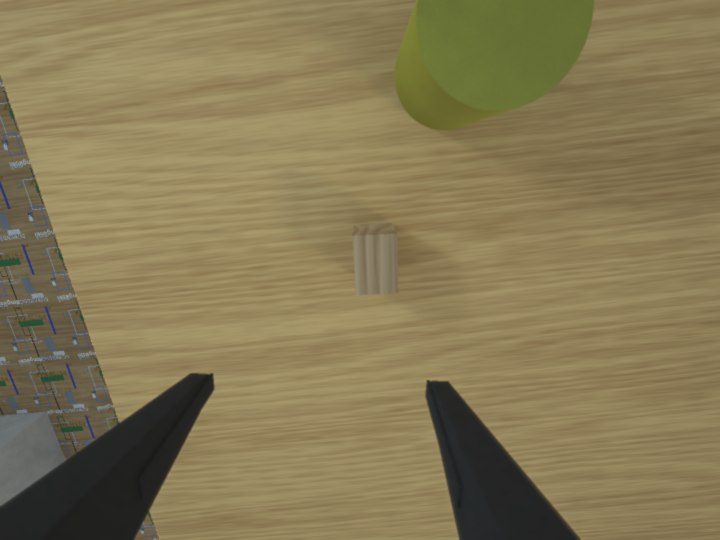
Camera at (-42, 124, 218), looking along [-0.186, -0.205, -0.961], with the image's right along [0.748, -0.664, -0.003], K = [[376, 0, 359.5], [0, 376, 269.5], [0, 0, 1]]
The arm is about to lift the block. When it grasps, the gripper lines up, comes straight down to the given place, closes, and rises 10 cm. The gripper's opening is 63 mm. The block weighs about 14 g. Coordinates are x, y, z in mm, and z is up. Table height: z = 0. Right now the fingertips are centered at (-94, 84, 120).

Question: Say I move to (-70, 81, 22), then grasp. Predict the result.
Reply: It's held firmly, and lifts cleanly.
